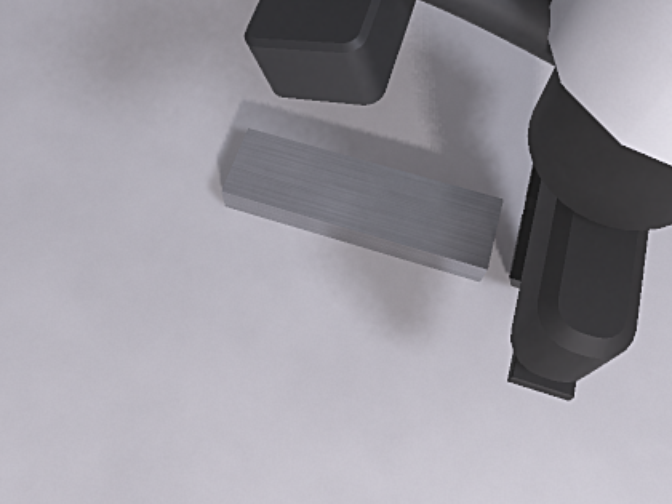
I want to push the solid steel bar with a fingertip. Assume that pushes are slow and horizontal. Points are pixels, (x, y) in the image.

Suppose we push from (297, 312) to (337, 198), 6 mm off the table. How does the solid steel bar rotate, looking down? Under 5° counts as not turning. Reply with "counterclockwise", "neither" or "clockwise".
clockwise
